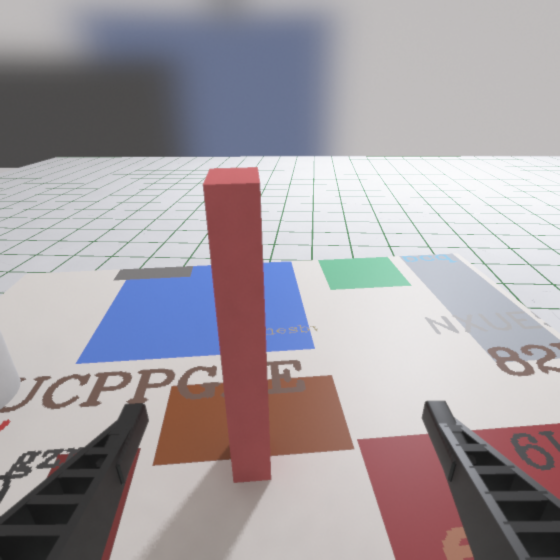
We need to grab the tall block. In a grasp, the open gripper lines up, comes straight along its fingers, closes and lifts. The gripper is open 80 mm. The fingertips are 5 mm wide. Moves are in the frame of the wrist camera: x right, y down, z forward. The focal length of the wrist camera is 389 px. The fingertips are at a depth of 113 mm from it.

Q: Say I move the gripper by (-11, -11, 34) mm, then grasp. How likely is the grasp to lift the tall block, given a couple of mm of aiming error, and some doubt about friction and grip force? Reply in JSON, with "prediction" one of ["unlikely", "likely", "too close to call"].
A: {"prediction": "likely"}

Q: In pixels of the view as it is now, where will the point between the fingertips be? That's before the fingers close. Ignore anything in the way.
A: (254, 351)

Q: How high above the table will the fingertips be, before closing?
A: 56 mm

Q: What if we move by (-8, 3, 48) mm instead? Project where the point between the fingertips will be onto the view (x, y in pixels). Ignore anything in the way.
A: (264, 379)

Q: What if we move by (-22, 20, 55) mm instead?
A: (232, 413)

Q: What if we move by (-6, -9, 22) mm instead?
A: (266, 364)

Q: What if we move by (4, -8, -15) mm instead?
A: (302, 397)

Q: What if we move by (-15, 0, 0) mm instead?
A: (233, 410)

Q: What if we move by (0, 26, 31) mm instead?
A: (283, 452)
